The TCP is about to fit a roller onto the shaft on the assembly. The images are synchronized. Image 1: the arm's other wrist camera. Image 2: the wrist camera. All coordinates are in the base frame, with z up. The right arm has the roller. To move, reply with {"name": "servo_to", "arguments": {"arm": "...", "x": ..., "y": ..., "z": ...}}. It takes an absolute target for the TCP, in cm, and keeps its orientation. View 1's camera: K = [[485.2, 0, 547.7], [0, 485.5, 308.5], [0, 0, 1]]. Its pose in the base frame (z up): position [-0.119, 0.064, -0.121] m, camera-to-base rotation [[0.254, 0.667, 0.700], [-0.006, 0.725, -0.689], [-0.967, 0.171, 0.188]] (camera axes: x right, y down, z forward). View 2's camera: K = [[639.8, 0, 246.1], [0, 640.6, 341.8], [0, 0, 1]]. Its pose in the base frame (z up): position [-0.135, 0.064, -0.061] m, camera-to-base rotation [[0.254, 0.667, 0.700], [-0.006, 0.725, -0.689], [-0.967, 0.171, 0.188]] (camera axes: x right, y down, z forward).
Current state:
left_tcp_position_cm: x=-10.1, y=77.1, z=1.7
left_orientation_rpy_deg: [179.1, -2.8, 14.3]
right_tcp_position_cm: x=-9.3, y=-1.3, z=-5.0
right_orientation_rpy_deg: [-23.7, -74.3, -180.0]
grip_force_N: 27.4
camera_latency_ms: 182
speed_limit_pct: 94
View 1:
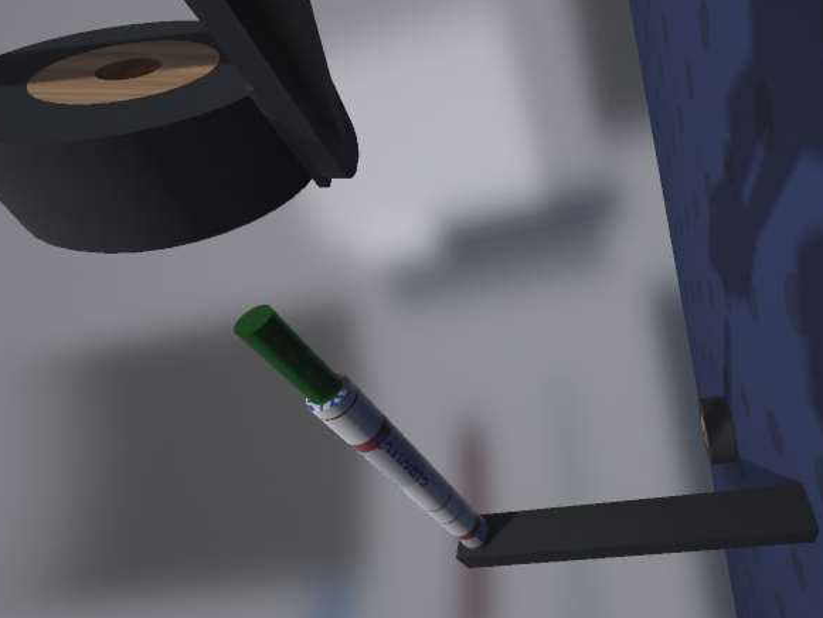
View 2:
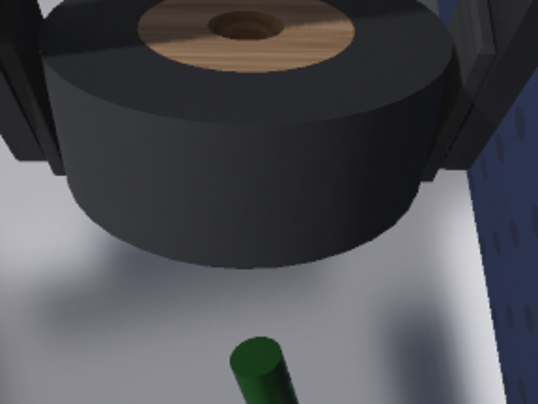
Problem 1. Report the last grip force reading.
27.4 N
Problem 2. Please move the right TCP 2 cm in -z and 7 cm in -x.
{"name": "servo_to", "arguments": {"arm": "right", "x": -16.3, "y": -1.3, "z": -7.0}}
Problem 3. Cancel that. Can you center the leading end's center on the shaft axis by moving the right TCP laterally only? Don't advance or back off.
{"name": "servo_to", "arguments": {"arm": "right", "x": -9.3, "y": -0.5, "z": -4.4}}
